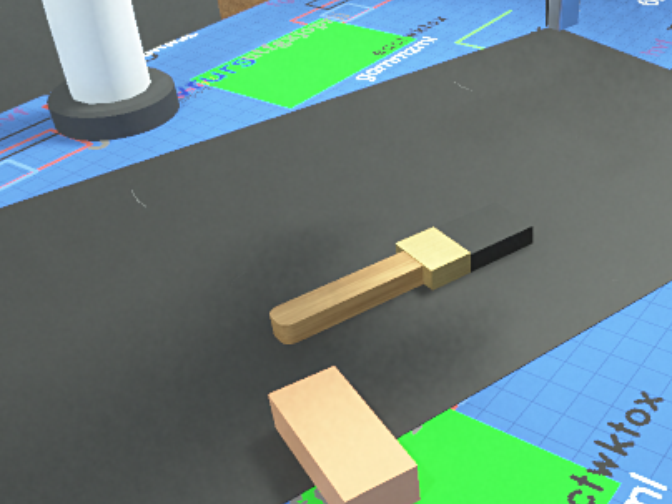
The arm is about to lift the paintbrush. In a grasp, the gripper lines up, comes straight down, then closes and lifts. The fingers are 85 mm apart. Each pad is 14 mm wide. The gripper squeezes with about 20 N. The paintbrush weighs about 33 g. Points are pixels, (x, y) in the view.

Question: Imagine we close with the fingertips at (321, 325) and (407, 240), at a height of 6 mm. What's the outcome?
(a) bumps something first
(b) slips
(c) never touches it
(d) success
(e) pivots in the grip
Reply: a
